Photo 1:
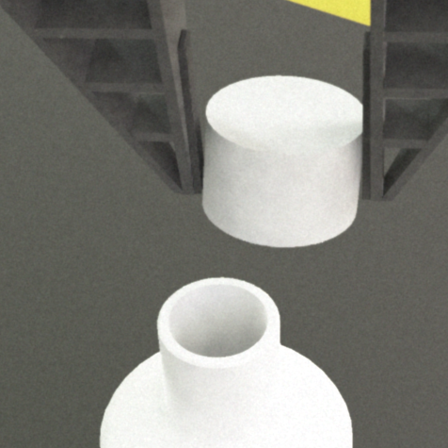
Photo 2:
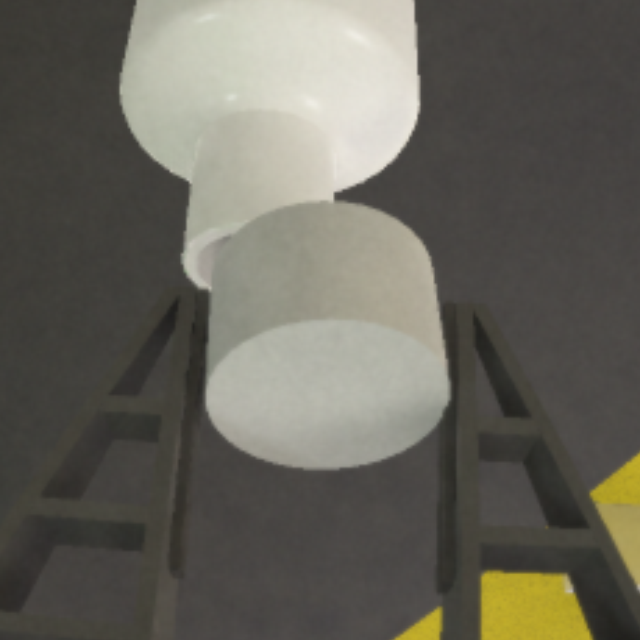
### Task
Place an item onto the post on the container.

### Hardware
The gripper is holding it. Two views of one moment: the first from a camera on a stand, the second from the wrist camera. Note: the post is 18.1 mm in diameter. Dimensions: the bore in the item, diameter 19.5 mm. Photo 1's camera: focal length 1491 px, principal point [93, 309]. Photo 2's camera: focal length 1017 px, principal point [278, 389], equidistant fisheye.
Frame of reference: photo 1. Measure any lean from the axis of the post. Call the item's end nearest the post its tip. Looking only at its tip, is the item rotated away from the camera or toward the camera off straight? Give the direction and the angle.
Toward the camera, 11°
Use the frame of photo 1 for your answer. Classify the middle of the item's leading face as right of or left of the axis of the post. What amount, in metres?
Right, 0.0096 m
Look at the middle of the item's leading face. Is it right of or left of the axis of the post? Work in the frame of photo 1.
Right
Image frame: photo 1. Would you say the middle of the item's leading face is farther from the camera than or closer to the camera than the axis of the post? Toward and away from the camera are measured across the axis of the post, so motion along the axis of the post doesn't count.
Farther
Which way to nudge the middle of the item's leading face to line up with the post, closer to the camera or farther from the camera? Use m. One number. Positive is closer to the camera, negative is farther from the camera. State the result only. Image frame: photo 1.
0.0128
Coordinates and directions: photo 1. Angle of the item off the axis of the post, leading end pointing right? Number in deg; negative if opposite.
-5
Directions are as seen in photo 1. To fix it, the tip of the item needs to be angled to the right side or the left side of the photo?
It needs to be angled to the right side.
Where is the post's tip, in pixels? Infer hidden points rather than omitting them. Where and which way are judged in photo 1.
[218, 320]
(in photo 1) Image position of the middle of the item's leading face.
[279, 205]
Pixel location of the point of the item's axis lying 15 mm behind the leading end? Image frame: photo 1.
[285, 116]
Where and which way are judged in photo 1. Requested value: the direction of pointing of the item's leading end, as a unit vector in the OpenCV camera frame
[0.01, 0.80, 0.60]
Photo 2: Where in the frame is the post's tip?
[257, 268]
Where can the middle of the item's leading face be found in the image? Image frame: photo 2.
[322, 282]
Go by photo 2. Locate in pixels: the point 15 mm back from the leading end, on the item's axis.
[327, 397]
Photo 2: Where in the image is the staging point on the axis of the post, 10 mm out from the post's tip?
[252, 340]
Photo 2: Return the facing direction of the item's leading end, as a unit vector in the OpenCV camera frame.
[-0.01, -0.79, 0.62]
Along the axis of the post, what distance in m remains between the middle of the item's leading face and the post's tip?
0.0107 m
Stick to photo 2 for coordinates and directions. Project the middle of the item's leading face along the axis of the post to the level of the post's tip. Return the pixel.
[324, 199]
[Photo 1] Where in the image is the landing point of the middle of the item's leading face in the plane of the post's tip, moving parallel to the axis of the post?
[279, 256]
